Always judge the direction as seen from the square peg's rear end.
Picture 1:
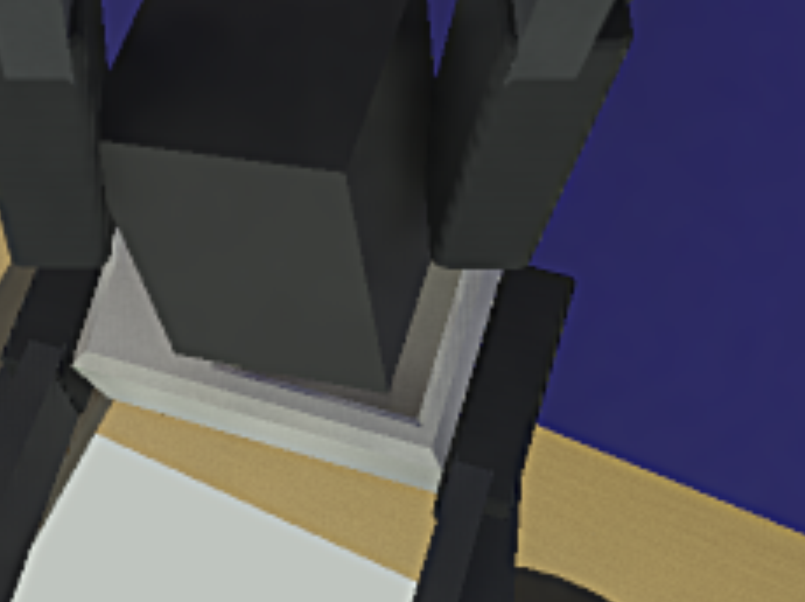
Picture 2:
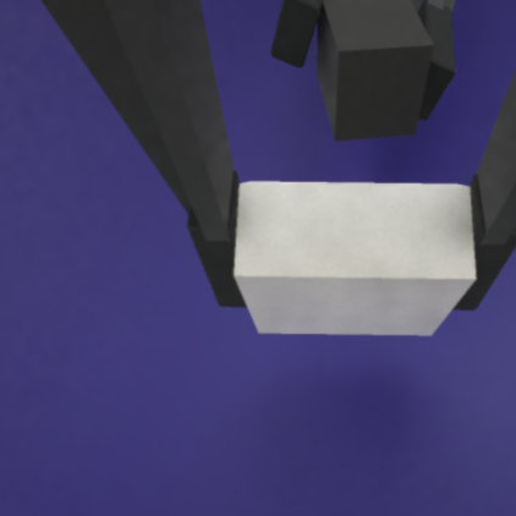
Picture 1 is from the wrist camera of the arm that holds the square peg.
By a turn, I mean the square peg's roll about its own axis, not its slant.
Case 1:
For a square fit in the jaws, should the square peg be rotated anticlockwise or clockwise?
Anticlockwise
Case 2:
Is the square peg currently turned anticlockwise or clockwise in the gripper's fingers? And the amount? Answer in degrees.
Clockwise, 19.4 degrees
